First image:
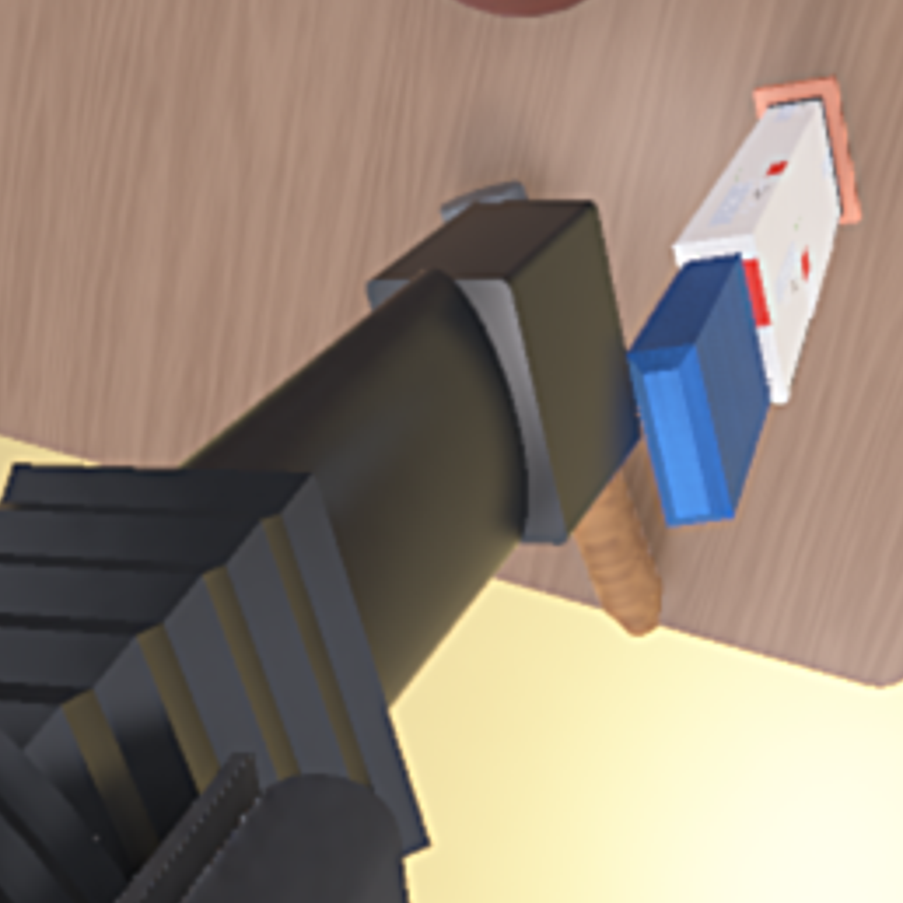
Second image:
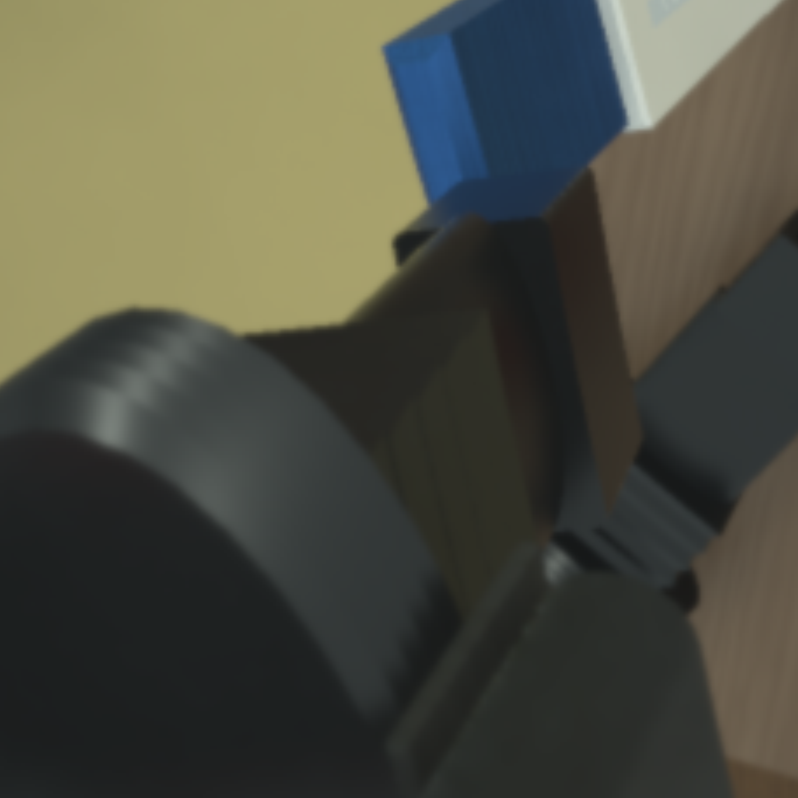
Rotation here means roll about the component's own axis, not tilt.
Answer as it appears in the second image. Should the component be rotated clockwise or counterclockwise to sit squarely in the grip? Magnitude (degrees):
Clockwise, 4.9 deg
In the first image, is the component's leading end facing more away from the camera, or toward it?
Away
